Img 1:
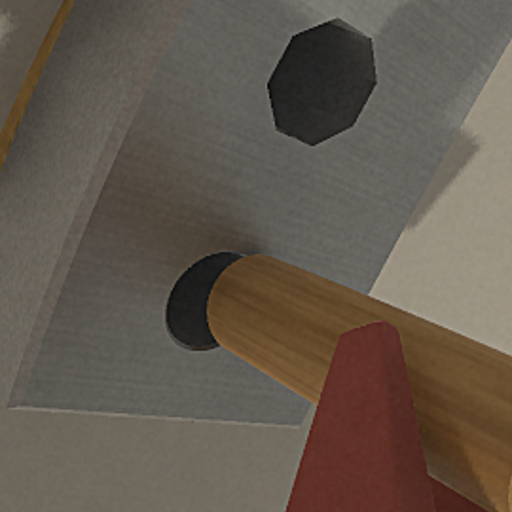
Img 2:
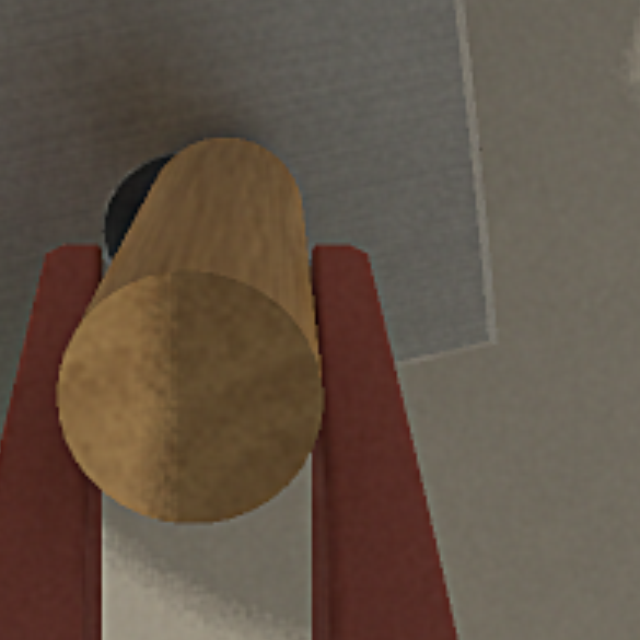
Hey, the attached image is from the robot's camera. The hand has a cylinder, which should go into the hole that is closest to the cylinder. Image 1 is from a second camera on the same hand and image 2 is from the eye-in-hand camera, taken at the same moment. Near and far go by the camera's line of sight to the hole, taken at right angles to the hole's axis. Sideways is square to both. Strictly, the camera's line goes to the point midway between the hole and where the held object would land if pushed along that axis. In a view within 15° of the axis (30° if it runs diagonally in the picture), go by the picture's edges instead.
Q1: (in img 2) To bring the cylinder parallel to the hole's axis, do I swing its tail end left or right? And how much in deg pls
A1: Right, 6°
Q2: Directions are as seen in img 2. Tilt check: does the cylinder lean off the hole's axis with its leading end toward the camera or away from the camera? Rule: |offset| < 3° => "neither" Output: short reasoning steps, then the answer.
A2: Leading end at (225, 214)
50 mm back along its center line: (195, 372)
If it were straight, that would be at (349, 500)
The difference has a component of 161.4 px toward the camera
At about 14.77 px/mm, that's 161.4 / 14.77 = 10.9 mm
Its tail end leans asin(10.9 / 50) = 13° that way, so its leading end points away from the camera
=> Away
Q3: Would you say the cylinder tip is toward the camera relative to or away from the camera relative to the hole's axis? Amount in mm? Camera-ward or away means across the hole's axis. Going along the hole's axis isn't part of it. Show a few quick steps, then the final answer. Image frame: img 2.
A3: Img 2: leading end at (225, 214), hole at (181, 229)
Img 1: leading end at (252, 304), hole at (214, 302)
Let g be the gap along the axis, d the offset away from img 2's camera, and s the offset to the right in img 2
s ≈ 4.3 mm
In img 2 it looks -0.1 mm out along the axis: 0.37 g + 0.93 d - 0.04 s = -0.1
In img 1 it looks 4.2 mm out along the axis: 0.68 g + 0.4 d + 0.61 s = 4.2
Solving: g = 3.0 mm, d = -1.1 mm
=> Toward, 1.1 mm
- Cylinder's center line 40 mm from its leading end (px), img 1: (449, 405)
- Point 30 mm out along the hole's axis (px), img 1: (347, 422)
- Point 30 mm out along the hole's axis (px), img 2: (230, 371)
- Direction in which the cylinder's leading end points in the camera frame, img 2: [0.05, -0.26, 0.96]
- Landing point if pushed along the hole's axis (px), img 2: (220, 203)
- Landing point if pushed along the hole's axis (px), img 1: (241, 295)
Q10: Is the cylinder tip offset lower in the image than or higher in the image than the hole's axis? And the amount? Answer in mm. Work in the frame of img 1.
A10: Higher, 3.2 mm
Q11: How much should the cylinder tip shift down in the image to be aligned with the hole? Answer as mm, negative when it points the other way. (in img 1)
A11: 3.2
